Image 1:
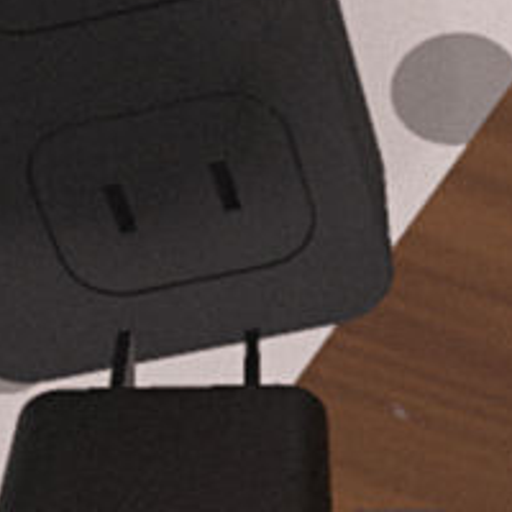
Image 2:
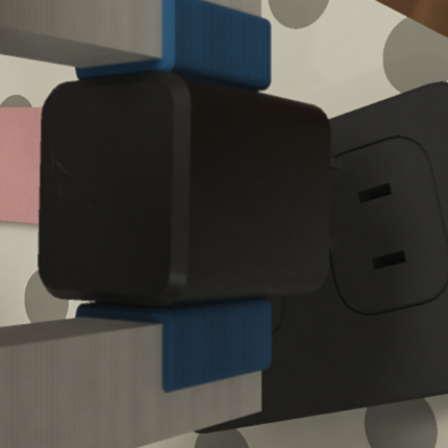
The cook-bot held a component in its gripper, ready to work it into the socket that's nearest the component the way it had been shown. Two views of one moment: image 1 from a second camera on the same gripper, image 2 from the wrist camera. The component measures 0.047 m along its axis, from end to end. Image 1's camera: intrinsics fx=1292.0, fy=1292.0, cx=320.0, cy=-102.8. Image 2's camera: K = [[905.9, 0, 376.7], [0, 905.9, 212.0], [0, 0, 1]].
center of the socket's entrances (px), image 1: x=172, y=197
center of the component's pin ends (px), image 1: x=190, y=351
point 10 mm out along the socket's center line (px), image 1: x=163, y=253
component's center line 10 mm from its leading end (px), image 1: x=183, y=427
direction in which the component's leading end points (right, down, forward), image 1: [-0.03, -0.38, 0.92]
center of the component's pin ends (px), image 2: x=327, y=203
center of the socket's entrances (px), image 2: x=381, y=226
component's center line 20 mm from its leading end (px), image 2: x=249, y=198
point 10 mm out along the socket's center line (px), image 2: x=353, y=226
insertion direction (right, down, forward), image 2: [0.50, 0.01, 0.87]
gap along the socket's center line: 22.3 mm
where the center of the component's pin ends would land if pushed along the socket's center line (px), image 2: x=393, y=205
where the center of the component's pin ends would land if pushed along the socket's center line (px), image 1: x=206, y=214
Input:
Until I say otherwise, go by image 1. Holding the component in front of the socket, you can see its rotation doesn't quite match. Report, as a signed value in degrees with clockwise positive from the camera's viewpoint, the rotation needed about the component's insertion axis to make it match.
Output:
-14 degrees
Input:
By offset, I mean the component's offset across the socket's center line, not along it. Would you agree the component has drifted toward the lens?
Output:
No
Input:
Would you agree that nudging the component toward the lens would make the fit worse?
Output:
No
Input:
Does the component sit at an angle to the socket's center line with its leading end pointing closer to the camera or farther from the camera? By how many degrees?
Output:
1 degree farther
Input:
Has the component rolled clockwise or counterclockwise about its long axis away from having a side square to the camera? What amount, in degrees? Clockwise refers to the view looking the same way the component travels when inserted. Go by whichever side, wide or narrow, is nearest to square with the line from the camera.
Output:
6 degrees counterclockwise
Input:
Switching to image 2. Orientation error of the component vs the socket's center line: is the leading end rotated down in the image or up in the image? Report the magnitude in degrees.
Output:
1 degree down
